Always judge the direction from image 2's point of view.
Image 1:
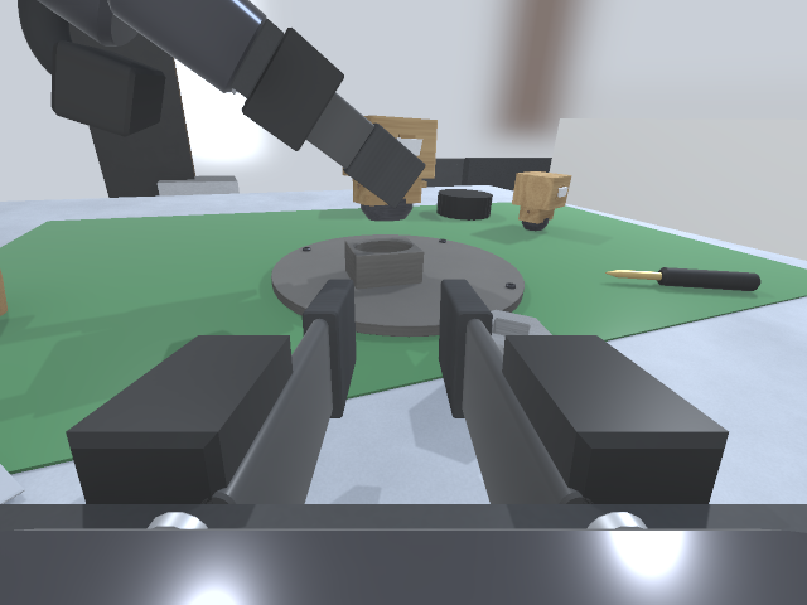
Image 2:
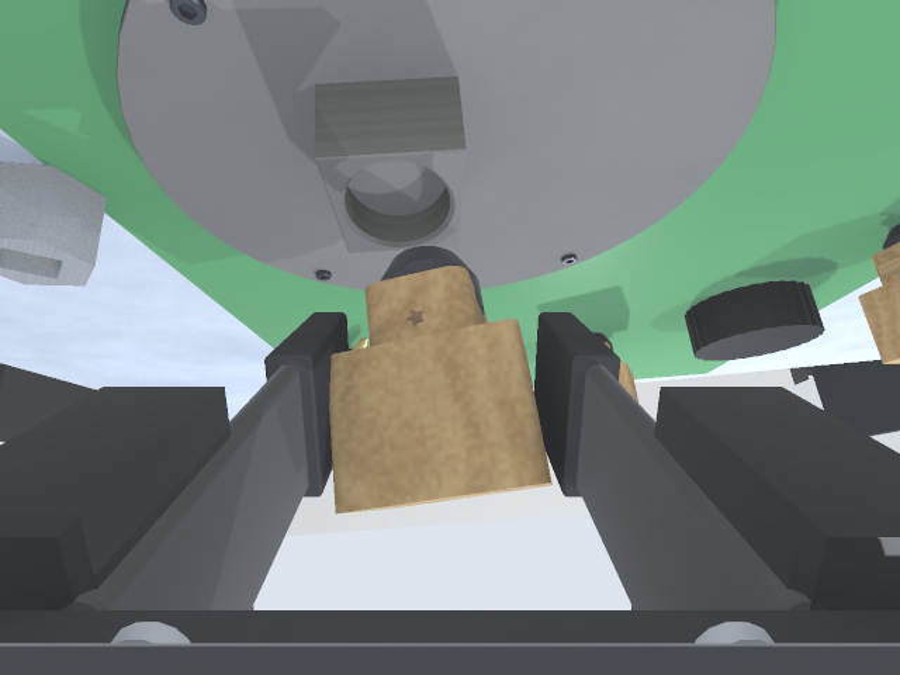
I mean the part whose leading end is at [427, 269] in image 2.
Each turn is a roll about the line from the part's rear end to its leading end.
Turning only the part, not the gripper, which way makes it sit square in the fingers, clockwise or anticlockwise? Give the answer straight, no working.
Clockwise
